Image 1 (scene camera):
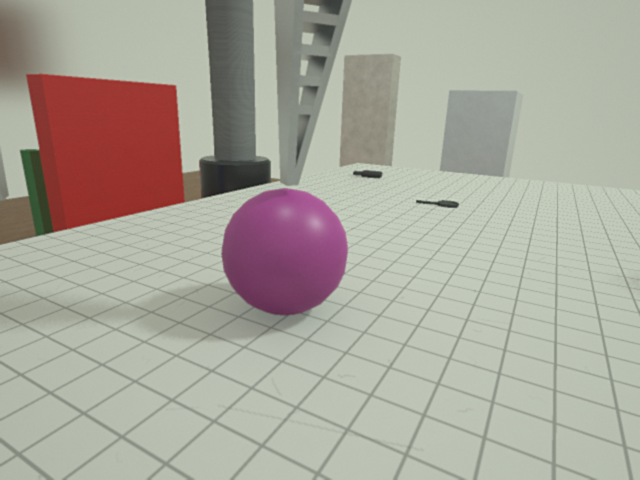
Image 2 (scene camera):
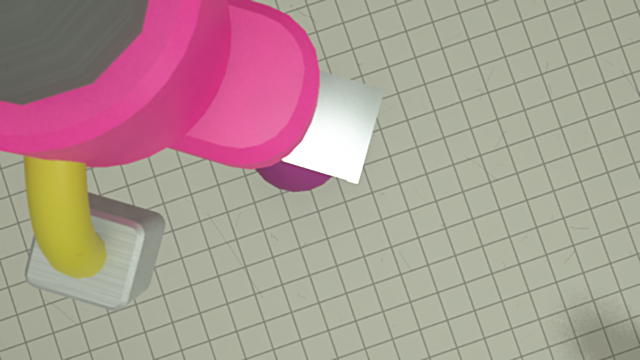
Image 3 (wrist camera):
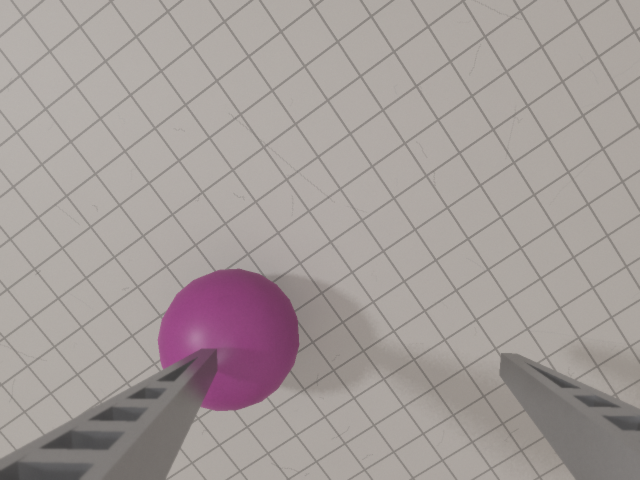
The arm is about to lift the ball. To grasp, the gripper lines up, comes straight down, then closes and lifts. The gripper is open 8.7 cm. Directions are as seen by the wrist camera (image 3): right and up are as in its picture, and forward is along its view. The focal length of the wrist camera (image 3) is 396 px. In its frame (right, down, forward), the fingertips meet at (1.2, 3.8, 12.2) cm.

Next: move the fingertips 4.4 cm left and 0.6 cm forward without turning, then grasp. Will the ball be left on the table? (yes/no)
yes

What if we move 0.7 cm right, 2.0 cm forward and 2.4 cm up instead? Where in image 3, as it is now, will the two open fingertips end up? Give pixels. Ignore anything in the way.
(250, 277) and (494, 280)

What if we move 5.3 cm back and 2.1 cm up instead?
(139, 328) and (639, 335)
